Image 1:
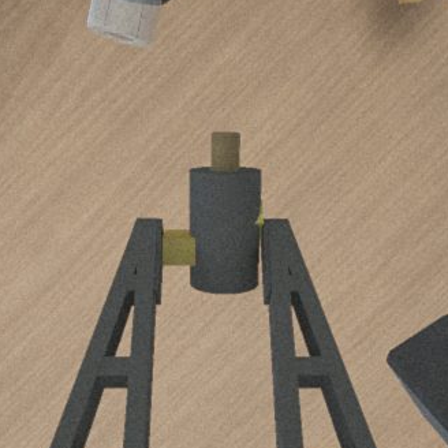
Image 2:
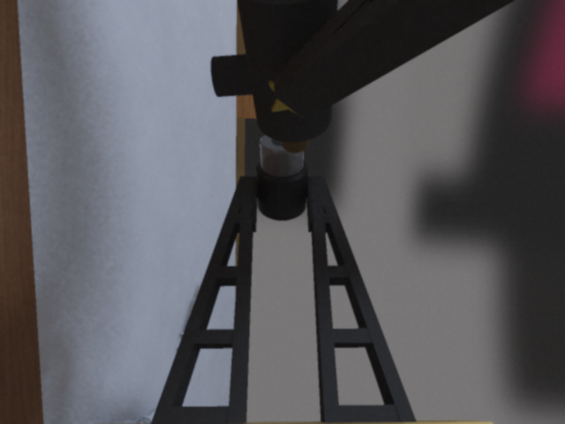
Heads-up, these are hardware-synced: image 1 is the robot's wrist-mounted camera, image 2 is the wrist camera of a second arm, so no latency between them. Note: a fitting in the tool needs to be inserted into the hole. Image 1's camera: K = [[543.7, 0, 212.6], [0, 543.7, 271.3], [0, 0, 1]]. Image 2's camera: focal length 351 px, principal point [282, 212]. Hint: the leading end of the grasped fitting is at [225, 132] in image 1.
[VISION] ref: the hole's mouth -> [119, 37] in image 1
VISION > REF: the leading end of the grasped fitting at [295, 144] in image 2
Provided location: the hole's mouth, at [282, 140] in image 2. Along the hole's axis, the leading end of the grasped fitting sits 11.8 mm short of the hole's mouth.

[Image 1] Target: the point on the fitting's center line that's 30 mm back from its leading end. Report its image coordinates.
[224, 282]
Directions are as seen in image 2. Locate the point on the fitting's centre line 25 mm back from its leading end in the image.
[288, 18]
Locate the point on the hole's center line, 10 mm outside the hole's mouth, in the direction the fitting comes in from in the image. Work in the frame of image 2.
[282, 105]
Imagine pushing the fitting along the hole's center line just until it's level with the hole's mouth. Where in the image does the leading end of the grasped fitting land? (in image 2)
[293, 190]
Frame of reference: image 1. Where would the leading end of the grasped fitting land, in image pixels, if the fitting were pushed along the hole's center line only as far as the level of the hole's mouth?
[241, 68]
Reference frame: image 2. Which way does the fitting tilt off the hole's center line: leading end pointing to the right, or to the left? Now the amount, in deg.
right, 3.9°
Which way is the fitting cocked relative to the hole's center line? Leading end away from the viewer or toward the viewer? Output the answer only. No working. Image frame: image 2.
away
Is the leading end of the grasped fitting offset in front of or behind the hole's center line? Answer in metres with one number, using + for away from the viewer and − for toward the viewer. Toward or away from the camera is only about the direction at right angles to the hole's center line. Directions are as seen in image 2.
-0.023
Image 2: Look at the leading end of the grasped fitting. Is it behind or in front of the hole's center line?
in front
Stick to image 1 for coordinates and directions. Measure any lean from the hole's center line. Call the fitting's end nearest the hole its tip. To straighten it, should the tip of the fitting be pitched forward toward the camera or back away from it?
The tip should be pitched back away from the camera.
